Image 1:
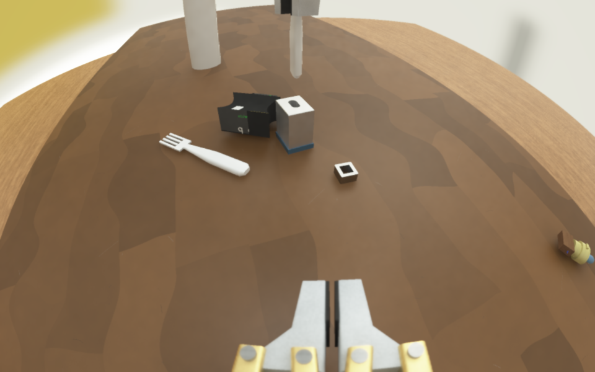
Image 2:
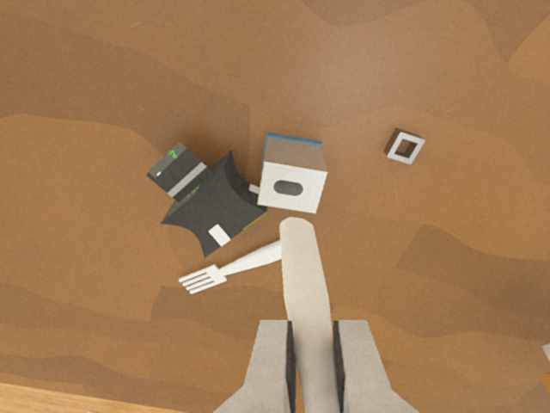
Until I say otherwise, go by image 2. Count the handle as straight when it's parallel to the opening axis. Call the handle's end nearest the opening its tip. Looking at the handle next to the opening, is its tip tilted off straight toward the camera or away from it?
Its tip is tilted off toward the camera.

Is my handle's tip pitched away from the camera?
No.

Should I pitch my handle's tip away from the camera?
Yes.

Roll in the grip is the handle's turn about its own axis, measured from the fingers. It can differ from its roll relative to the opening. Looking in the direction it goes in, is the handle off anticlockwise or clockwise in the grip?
clockwise

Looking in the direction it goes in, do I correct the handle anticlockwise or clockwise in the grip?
anticlockwise

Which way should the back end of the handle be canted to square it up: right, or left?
It should be canted left.

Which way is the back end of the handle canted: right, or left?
It's canted right.

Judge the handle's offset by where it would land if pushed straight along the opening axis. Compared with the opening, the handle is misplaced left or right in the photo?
Right

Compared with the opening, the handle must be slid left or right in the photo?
Left

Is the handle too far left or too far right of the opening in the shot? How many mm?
Right, 3 mm
